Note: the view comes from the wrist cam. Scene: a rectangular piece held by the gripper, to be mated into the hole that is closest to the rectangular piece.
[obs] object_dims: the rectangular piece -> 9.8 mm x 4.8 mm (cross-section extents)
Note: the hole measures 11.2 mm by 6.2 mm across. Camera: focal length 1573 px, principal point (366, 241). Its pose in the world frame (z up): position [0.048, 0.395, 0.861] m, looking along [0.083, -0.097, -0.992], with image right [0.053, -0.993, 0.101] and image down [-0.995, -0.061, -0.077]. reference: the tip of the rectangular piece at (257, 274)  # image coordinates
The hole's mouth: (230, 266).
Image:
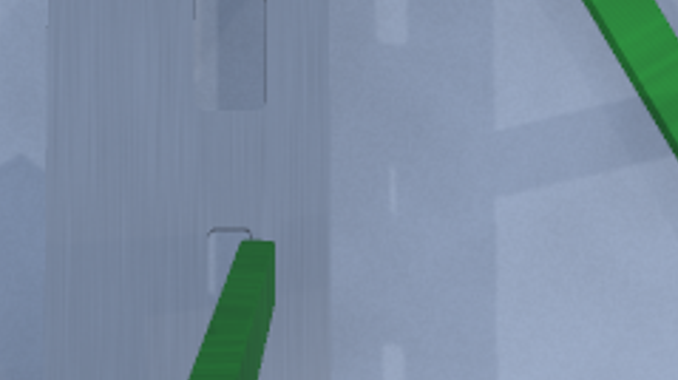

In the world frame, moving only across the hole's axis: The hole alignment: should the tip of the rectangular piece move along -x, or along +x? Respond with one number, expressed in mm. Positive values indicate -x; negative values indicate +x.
-1.3
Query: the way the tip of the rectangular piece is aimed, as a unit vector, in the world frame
[0.28, -0.08, -0.96]
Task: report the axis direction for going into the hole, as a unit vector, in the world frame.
[0.00, 0.00, -1.00]
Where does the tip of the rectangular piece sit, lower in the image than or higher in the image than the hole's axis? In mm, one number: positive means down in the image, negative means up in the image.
1.5
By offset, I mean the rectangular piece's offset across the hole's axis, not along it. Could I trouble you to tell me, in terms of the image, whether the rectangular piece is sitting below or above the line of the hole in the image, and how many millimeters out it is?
Below, 1.5 mm
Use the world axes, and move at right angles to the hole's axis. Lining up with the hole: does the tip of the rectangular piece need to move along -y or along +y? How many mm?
3.8 mm +y
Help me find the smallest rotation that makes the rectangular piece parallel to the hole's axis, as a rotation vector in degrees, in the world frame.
[5, 16, 0]
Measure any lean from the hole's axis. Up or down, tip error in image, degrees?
Up 15.7°
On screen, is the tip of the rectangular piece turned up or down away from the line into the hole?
up
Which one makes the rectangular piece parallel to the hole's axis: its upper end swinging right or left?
right
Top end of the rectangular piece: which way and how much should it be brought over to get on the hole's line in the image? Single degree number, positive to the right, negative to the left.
5.4°
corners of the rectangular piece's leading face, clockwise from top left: (240, 240), (274, 240), (274, 308), (240, 307)
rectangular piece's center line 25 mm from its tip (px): (244, 317)
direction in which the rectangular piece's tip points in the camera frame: [0.00, -0.20, 0.98]
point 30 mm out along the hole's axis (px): (233, 251)
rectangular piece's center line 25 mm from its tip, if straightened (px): (263, 263)
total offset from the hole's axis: 4.0 mm
